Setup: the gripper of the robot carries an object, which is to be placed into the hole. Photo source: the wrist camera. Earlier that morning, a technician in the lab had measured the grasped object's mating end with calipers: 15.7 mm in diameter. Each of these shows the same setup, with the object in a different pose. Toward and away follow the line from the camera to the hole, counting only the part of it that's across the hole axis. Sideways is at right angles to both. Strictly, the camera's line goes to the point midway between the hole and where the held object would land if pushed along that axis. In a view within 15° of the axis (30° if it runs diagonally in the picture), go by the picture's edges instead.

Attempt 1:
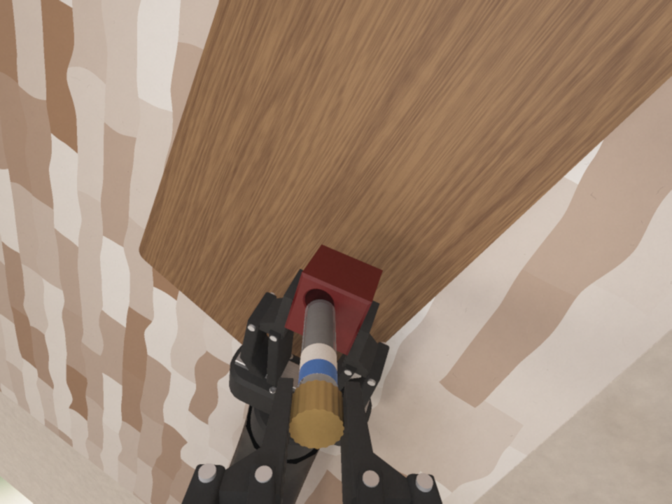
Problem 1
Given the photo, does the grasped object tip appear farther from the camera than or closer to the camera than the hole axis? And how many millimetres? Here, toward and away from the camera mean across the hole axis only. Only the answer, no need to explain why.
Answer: 2 mm farther
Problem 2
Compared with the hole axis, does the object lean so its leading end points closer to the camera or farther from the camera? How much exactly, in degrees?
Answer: 10° farther
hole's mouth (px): (318, 302)
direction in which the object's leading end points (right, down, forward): [-0.02, -0.42, 0.91]
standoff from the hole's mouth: 3 mm

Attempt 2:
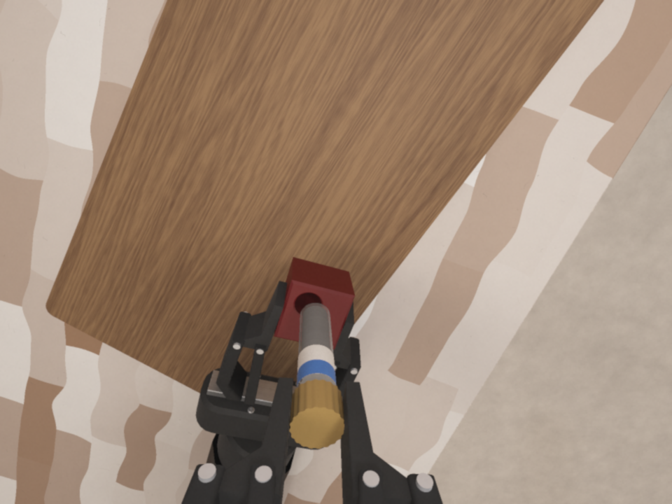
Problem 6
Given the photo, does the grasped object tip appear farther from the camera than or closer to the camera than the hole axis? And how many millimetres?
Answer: 9 mm closer
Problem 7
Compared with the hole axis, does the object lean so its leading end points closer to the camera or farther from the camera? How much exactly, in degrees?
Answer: 0°
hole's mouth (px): (308, 305)
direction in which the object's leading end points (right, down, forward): [-0.06, -0.38, 0.92]
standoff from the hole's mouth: 25 mm

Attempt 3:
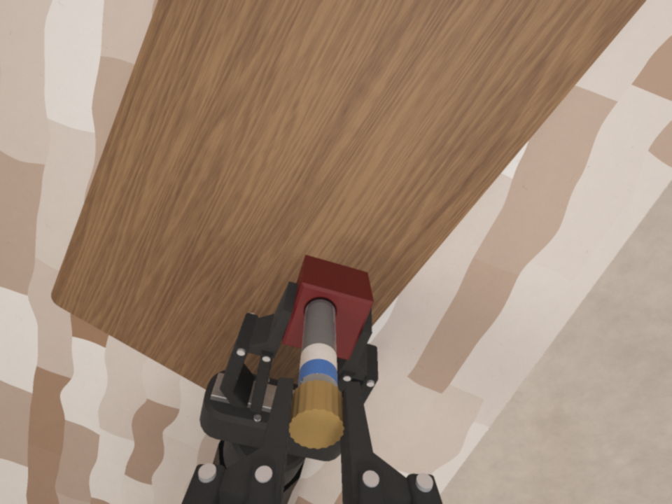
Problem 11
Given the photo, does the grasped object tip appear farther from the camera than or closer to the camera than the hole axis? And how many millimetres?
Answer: 0 mm
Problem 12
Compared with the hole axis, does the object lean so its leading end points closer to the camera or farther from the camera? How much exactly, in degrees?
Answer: 0°
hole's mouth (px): (320, 311)
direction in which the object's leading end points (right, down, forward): [-0.02, -0.42, 0.91]
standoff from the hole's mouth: 0 mm

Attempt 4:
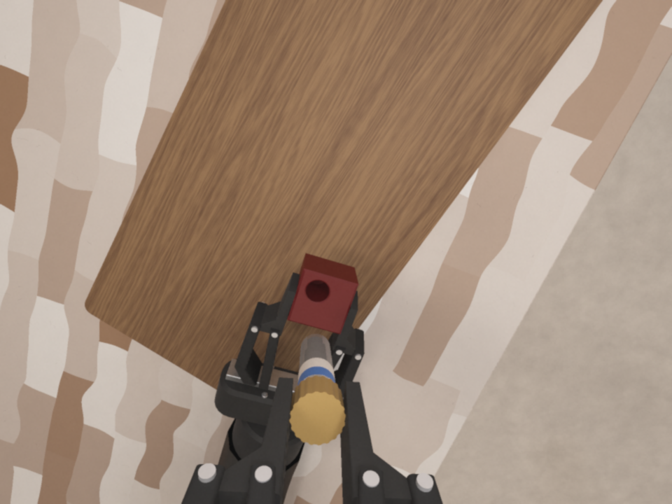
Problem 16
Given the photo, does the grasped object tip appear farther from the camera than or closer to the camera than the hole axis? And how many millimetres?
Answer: 6 mm farther
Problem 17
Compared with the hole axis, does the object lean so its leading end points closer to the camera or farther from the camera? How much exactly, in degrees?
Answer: 13° farther
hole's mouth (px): (317, 291)
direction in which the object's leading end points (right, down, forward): [-0.06, -0.09, 0.99]
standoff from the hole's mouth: 61 mm

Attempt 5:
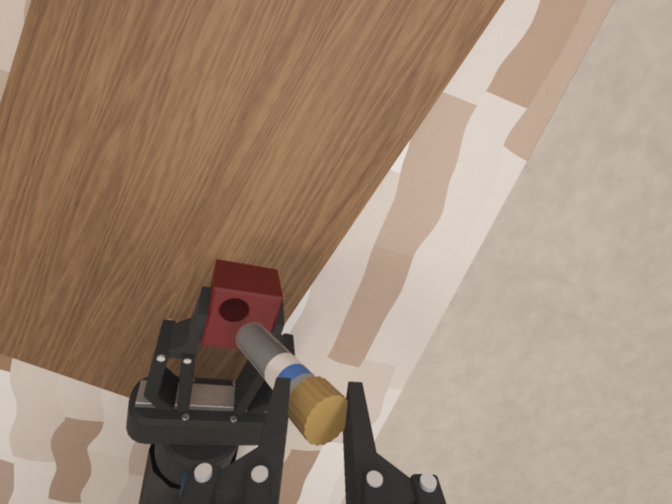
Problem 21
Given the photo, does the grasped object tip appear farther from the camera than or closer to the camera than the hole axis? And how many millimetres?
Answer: 4 mm closer
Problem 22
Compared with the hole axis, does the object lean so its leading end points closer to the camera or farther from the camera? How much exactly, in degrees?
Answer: 12° farther
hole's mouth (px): (234, 311)
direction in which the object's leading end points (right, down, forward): [-0.55, -0.23, 0.80]
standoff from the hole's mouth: 28 mm

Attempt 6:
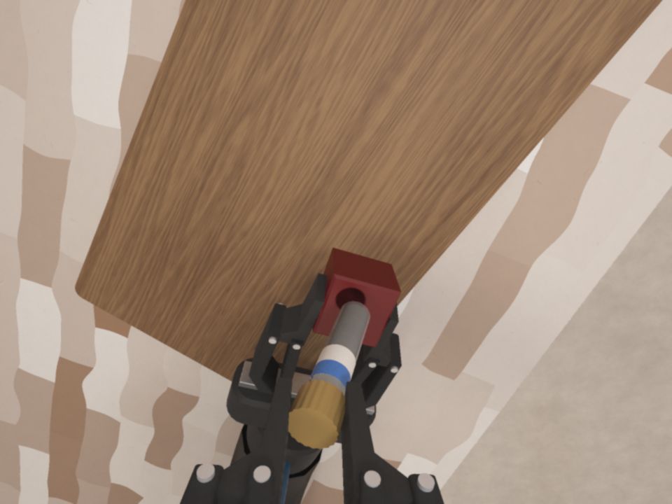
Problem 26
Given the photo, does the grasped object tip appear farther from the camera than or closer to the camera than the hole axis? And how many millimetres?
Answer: 1 mm closer
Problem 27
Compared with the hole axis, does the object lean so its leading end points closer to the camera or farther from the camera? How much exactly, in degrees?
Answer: 3° farther
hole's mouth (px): (350, 301)
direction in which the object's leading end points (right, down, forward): [0.25, -0.41, 0.88]
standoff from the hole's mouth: 14 mm

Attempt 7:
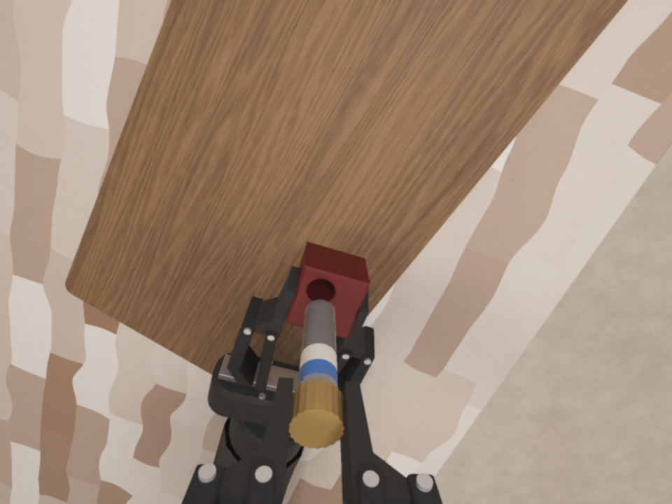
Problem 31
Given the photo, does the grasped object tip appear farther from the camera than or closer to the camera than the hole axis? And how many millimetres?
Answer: 0 mm
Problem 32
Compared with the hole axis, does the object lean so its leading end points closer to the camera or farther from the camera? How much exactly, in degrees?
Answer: 0°
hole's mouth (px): (320, 292)
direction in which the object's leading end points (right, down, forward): [-0.02, -0.42, 0.91]
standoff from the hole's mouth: 20 mm

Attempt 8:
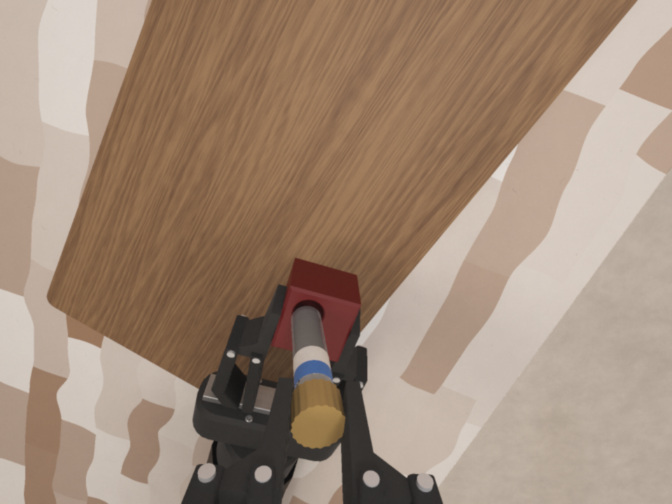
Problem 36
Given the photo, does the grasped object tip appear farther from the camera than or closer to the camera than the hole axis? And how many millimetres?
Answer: 1 mm farther
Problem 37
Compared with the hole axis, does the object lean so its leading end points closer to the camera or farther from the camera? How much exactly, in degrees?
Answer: 4° farther
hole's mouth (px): (308, 313)
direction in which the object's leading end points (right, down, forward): [-0.13, -0.35, 0.93]
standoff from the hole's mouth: 2 mm
